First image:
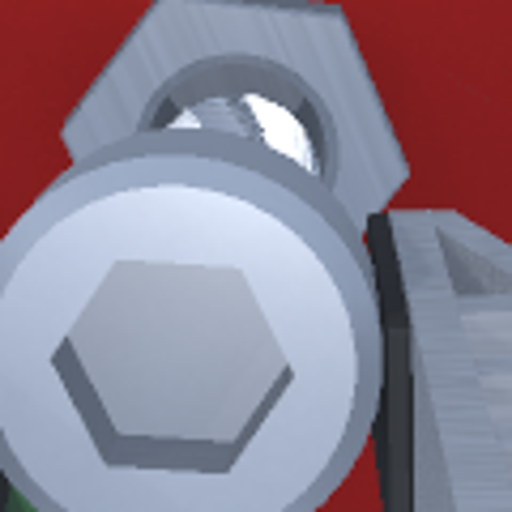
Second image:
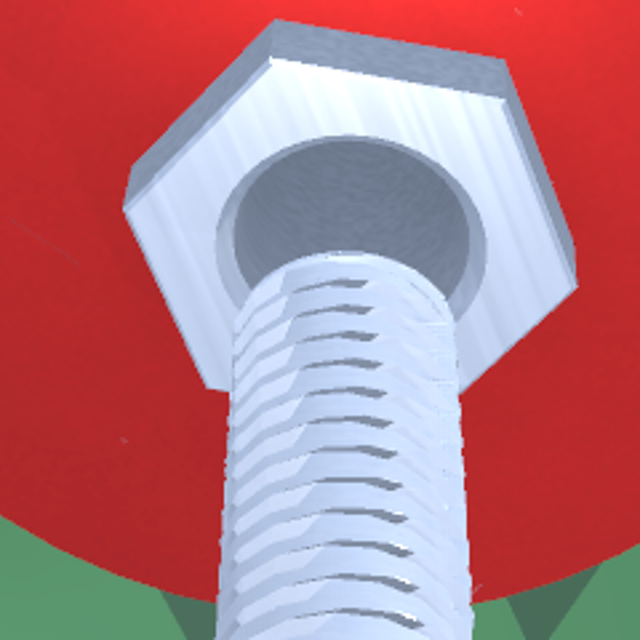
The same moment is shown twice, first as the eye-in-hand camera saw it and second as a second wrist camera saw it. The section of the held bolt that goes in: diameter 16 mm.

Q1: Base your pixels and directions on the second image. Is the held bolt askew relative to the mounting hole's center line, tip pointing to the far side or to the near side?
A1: near side
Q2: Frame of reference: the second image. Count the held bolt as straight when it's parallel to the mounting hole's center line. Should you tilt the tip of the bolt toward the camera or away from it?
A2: away
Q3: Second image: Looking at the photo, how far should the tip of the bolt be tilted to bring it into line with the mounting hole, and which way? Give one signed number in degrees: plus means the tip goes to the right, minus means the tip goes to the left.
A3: 2°
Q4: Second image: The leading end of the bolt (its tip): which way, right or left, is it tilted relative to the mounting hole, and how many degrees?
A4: Left, 2°
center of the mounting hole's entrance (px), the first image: (236, 155)
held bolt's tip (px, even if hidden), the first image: (236, 177)
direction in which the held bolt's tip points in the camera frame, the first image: [-0.02, -0.20, 0.98]
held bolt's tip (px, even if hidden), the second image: (345, 331)
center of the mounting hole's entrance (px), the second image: (350, 251)
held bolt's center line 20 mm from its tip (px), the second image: (344, 549)
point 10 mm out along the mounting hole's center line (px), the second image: (345, 333)
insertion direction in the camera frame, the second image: [0.04, -0.43, 0.90]
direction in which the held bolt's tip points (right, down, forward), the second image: [0.00, -0.52, 0.85]
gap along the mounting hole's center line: 9.6 mm
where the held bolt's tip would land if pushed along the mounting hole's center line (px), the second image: (350, 253)
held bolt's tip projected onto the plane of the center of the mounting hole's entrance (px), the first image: (236, 153)
